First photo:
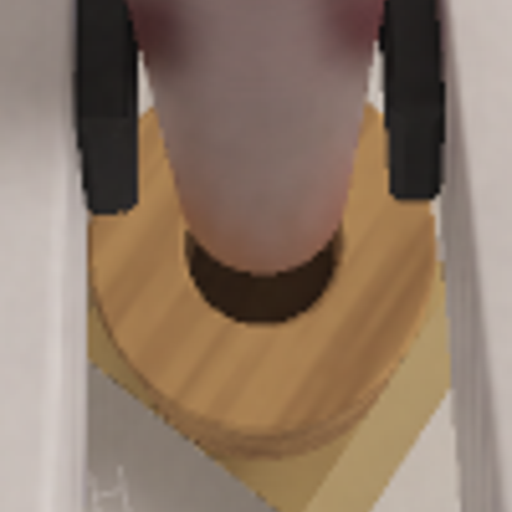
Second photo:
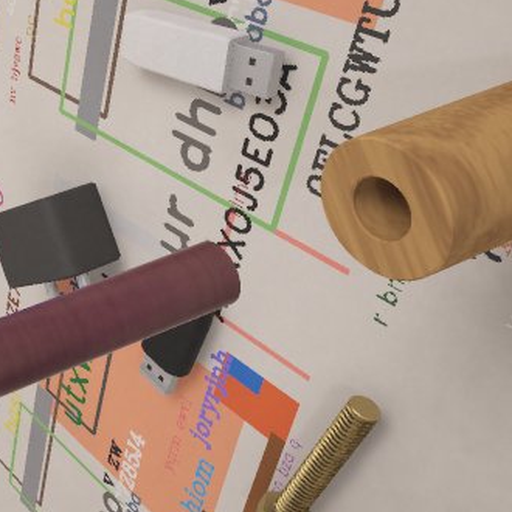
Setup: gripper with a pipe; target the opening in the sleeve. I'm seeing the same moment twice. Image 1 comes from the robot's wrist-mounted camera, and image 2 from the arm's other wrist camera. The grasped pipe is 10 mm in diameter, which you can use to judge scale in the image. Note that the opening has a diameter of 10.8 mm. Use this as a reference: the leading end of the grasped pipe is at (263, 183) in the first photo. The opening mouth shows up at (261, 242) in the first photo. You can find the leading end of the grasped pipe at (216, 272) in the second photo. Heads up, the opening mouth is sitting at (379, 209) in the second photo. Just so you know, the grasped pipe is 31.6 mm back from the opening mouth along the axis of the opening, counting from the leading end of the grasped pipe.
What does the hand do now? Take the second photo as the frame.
It's lined up and straight, so guide it straight in.
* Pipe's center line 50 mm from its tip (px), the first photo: (258, 29)
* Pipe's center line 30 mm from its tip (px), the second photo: (41, 340)
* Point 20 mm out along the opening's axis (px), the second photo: (278, 249)
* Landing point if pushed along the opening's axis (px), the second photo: (379, 208)
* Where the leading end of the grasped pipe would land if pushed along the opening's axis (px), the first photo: (265, 241)
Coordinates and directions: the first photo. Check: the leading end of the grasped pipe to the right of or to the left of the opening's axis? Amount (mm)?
Right, 0.2 mm
